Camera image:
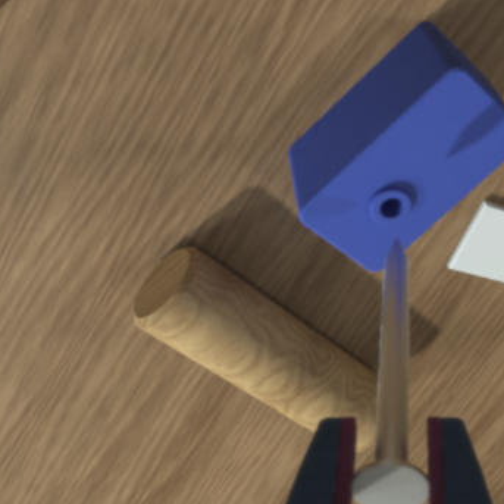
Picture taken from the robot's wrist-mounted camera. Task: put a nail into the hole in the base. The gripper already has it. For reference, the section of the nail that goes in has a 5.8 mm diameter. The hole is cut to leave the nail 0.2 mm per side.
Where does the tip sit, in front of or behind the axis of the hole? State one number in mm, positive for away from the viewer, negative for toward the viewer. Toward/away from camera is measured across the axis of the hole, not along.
-0.7
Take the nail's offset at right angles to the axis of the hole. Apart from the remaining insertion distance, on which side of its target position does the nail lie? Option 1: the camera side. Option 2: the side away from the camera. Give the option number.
1
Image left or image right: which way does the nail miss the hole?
Image left
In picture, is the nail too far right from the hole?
No
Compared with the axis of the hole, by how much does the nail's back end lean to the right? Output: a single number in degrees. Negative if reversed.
-13
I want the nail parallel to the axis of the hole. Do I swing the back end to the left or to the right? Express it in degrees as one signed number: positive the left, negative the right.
-13
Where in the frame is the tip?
(397, 239)
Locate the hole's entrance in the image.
(391, 208)
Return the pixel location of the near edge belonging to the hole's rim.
(388, 198)
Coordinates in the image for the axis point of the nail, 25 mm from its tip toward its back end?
(395, 312)
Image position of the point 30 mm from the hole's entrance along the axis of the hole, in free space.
(419, 283)
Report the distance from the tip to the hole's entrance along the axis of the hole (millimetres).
13.6 mm
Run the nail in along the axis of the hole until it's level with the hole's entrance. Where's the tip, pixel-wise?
(386, 207)
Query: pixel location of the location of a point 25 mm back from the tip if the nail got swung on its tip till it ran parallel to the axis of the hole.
(422, 309)
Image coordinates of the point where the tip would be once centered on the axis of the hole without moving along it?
(403, 239)
